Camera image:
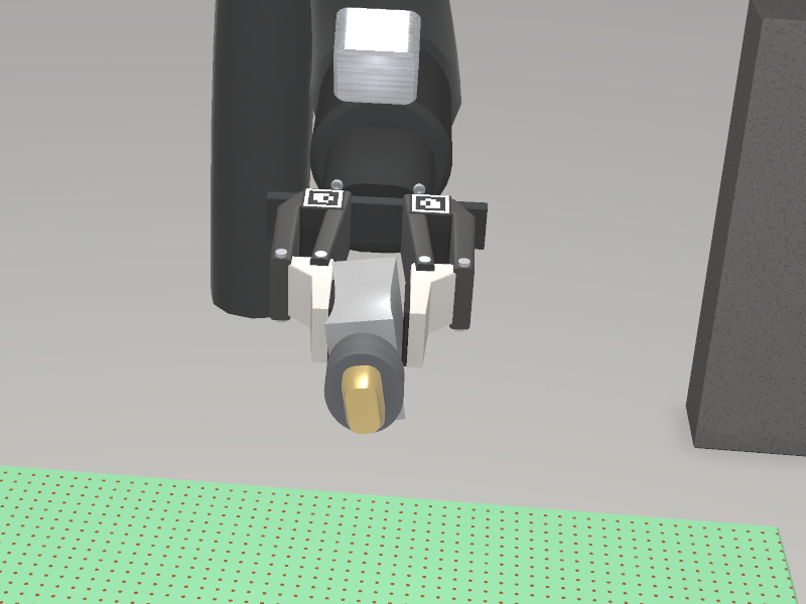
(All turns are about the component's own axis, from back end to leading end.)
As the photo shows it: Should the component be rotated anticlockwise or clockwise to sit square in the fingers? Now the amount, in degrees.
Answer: 8 deg clockwise
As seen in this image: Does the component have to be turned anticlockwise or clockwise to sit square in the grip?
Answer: Clockwise
